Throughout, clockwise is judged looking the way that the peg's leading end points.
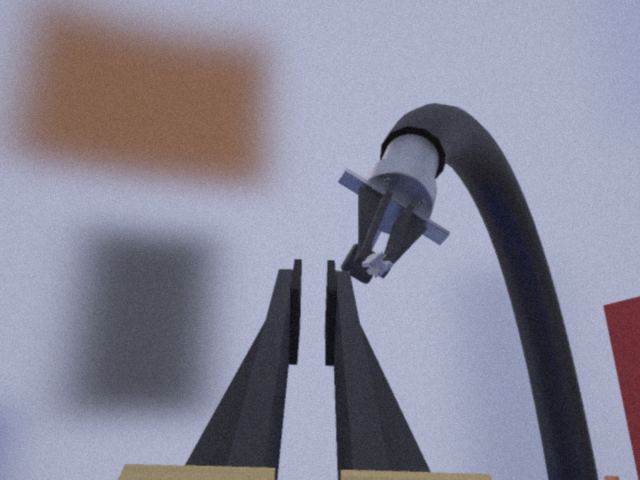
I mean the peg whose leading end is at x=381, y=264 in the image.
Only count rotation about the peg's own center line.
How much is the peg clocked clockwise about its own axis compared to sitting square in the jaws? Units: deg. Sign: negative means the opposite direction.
-19

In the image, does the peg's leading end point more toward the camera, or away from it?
Toward
